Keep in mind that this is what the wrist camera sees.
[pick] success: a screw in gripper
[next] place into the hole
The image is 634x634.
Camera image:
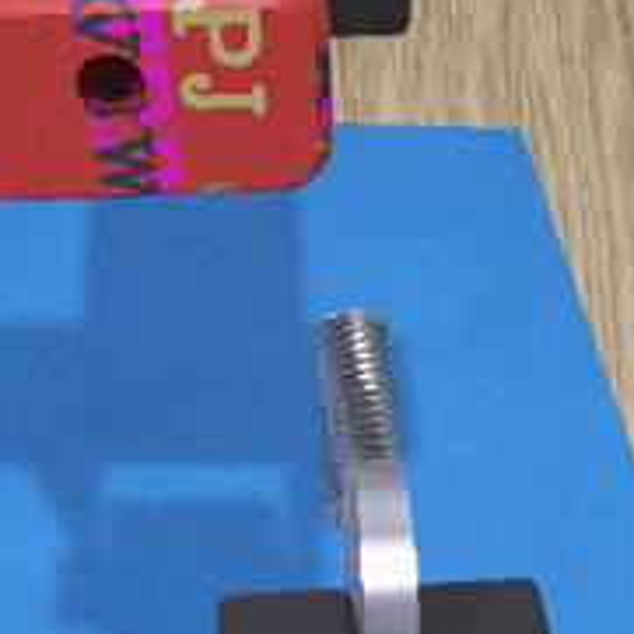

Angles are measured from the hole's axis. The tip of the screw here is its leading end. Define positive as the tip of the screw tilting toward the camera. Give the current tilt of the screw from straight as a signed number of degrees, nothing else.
12
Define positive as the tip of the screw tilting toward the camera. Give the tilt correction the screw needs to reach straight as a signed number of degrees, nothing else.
-12
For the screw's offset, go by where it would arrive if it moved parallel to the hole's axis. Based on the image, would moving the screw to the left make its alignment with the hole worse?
No
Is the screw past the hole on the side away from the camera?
Yes
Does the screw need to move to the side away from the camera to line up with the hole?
No
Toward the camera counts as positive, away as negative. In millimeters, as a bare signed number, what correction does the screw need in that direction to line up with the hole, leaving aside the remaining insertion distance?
4.4
